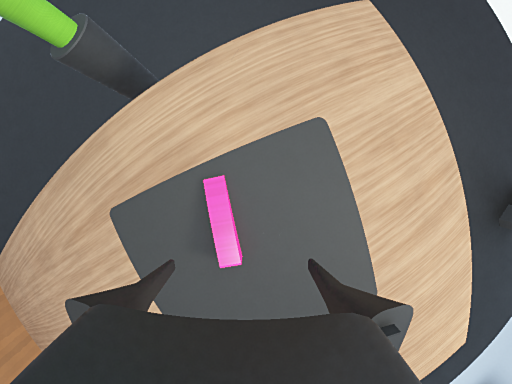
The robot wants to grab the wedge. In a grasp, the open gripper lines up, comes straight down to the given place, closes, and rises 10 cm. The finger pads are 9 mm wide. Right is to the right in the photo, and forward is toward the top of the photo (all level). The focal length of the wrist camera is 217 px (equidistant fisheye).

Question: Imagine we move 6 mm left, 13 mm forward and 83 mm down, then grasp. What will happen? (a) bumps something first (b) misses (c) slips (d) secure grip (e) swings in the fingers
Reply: b

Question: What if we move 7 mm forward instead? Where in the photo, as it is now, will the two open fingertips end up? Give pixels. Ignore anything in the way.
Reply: [173, 255] and [308, 254]

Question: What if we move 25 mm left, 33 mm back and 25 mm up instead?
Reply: [137, 317] and [272, 327]

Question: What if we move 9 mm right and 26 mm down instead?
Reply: [196, 251] and [310, 249]

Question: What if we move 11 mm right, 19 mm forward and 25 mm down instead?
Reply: [197, 229] and [315, 226]

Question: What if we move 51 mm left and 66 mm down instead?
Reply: [150, 234] and [238, 235]

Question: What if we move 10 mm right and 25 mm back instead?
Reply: [192, 295] and [319, 293]

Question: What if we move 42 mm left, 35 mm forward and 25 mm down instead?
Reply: [134, 206] and [244, 205]

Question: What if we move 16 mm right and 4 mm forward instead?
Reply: [195, 260] and [330, 256]
